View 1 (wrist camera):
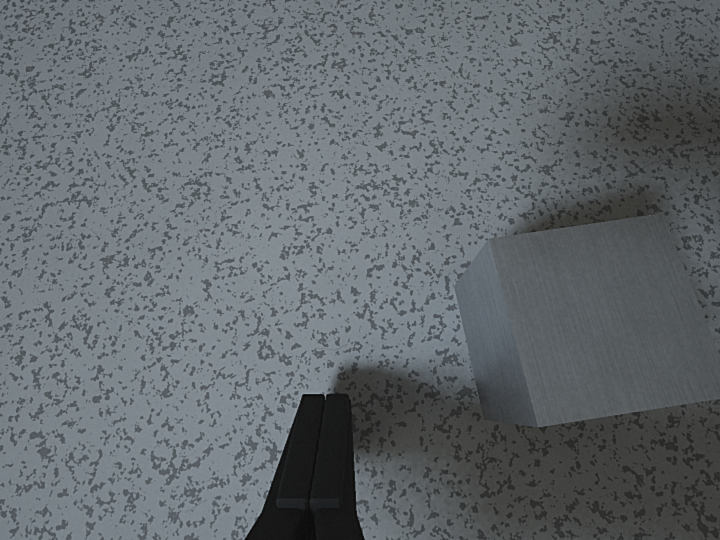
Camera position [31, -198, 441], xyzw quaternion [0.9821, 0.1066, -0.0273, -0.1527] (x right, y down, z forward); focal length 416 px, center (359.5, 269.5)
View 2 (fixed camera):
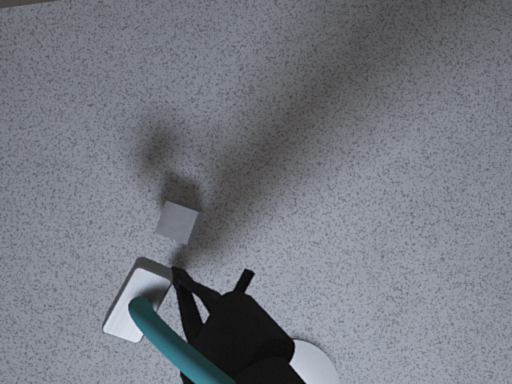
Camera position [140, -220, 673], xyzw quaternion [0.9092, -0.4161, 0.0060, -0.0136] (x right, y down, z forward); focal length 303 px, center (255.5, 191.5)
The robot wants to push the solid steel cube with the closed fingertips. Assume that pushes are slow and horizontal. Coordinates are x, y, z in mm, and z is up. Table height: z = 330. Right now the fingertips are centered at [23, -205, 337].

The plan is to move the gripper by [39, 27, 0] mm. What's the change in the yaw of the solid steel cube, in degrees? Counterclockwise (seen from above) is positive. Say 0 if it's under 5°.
0
